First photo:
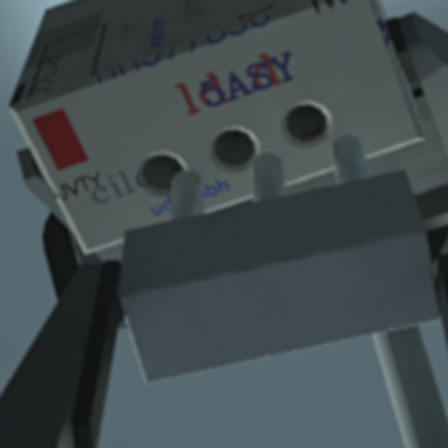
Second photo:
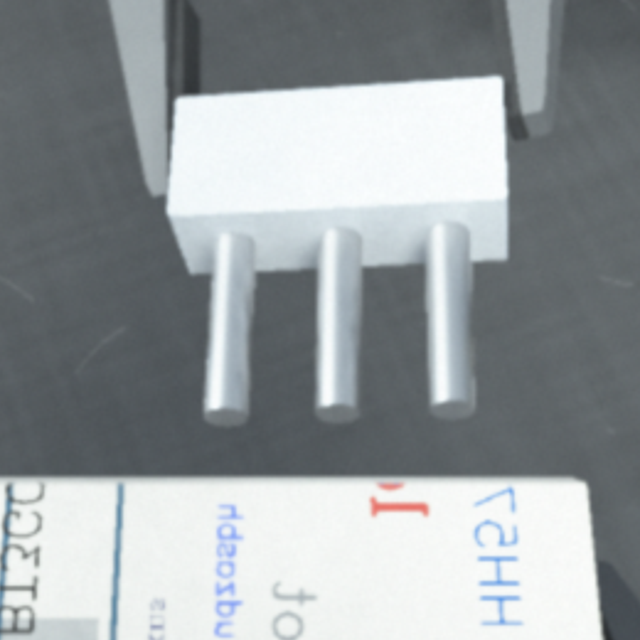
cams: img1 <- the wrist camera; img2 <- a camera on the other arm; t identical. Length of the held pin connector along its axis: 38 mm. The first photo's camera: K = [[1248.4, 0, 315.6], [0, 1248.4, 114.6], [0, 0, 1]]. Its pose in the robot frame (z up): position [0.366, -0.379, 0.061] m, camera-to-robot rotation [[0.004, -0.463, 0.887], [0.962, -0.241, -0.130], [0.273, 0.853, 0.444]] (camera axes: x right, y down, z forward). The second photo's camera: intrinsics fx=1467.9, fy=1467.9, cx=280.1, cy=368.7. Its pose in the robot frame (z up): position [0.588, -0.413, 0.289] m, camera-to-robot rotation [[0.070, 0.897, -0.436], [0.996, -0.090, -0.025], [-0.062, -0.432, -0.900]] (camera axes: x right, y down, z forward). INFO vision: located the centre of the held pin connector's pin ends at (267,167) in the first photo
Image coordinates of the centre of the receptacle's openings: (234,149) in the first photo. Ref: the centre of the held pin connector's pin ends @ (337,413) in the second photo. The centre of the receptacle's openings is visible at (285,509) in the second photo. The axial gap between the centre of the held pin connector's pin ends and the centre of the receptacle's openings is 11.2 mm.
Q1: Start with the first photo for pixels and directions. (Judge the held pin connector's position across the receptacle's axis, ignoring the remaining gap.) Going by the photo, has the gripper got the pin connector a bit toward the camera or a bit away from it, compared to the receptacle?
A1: A bit toward the camera, 2.7 mm.

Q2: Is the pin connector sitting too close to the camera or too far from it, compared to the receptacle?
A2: Too close

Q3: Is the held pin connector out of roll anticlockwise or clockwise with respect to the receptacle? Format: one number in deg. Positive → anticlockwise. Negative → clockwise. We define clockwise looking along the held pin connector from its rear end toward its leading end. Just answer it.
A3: -8

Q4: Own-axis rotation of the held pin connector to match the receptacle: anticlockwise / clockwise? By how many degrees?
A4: 8° anticlockwise

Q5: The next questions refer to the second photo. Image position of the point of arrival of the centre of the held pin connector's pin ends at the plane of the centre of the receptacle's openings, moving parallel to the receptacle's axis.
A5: (339,512)

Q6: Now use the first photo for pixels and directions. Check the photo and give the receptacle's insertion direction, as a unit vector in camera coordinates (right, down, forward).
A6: [-0.06, -0.43, 0.90]

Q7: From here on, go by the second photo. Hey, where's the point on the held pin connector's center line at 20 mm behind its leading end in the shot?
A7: (340,252)

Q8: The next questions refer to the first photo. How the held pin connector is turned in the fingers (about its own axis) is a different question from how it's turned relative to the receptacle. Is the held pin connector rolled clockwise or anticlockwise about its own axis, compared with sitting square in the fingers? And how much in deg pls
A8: 11° anticlockwise

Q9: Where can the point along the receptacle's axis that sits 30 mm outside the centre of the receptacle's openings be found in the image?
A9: (234,251)

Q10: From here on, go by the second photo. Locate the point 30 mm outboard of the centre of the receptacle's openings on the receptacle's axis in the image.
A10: (284,255)

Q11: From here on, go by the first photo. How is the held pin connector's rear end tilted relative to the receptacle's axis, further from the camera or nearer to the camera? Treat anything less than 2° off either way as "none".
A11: none

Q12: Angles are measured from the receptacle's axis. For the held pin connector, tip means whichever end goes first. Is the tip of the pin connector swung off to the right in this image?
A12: No.

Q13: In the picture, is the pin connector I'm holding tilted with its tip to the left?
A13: Yes

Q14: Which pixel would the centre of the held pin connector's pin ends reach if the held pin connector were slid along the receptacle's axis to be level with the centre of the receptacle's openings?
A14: (265,133)

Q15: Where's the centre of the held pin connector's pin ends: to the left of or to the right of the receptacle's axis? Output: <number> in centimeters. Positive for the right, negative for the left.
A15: 0.49

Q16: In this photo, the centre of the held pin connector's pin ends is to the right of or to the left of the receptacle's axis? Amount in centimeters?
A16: 0.49 cm right

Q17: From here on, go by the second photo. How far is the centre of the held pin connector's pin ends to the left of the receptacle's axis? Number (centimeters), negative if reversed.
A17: -0.55

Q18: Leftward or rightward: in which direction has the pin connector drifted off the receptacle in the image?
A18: Rightward
